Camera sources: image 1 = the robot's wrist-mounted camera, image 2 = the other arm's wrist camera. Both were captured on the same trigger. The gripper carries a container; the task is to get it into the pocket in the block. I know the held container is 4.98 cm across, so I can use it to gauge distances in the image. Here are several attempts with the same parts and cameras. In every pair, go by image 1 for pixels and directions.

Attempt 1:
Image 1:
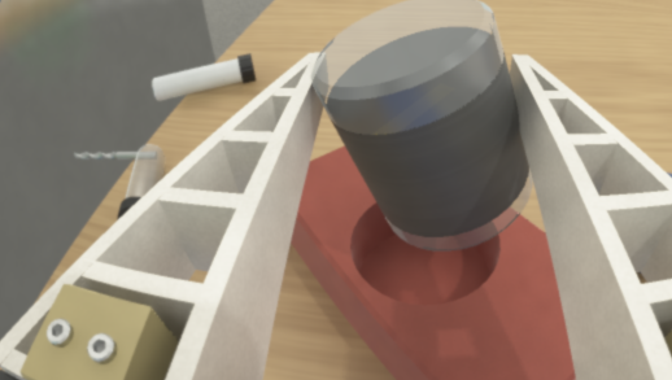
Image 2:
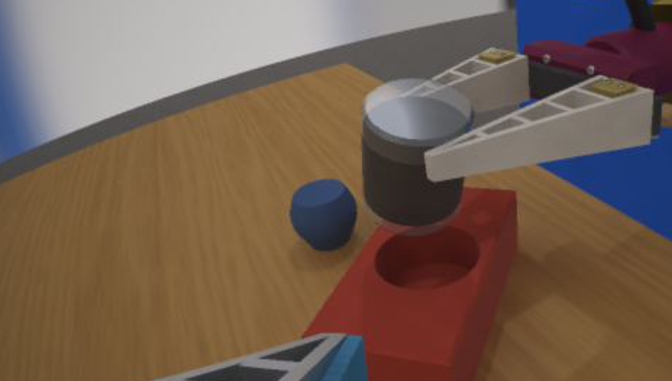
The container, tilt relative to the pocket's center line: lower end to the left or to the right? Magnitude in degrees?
18.4° right
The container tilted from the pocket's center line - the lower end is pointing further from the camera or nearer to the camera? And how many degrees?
2.0° further
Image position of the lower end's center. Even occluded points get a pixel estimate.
[458, 192]
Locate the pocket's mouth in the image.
[425, 240]

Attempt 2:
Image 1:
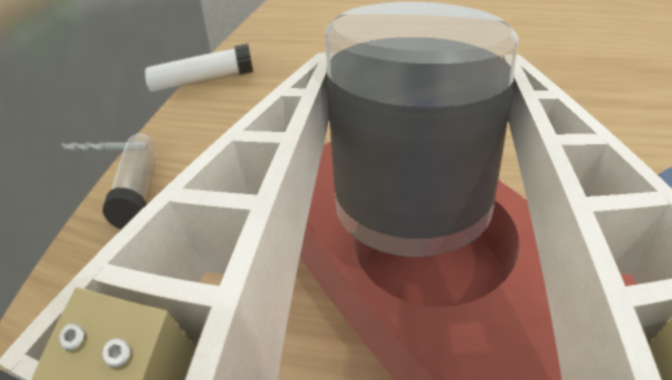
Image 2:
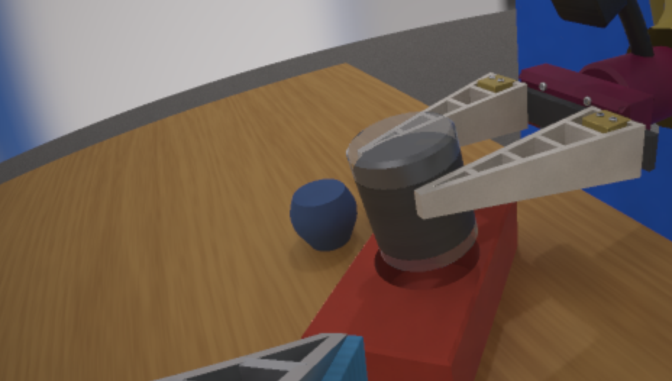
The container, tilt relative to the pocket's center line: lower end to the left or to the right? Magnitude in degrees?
0.9° left
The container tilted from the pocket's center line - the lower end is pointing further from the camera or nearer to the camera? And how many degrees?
6.8° nearer
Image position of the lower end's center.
[414, 204]
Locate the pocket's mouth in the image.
[437, 236]

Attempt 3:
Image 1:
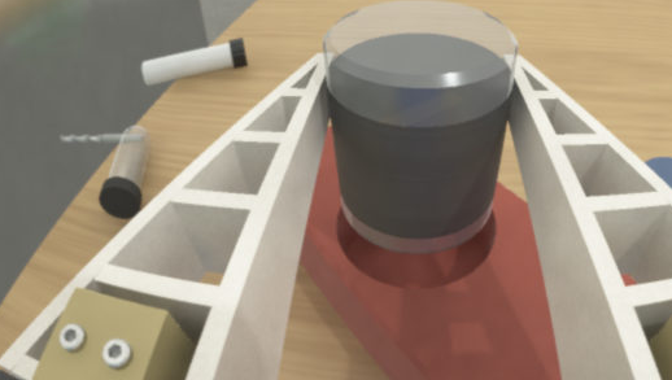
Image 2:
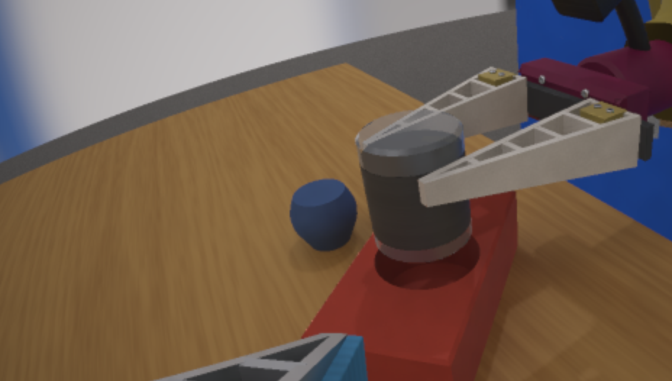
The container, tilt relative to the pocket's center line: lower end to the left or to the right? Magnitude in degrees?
0.0°
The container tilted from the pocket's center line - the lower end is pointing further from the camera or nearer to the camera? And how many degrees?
0.0°
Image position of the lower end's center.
[417, 197]
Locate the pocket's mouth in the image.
[416, 221]

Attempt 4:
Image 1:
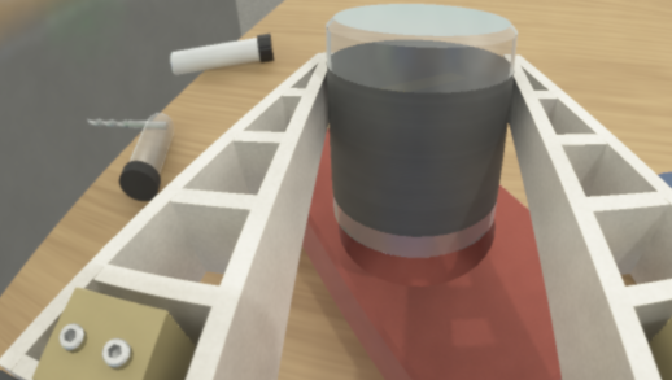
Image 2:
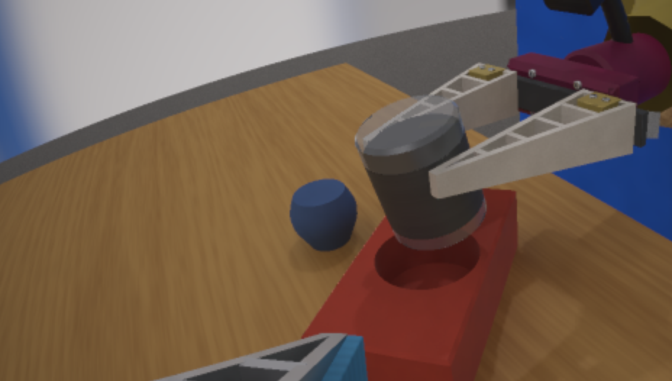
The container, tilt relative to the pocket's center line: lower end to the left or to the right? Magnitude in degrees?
1.1° left
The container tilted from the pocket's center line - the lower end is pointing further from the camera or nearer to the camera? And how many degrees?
11.8° nearer
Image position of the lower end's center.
[414, 209]
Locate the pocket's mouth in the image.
[417, 220]
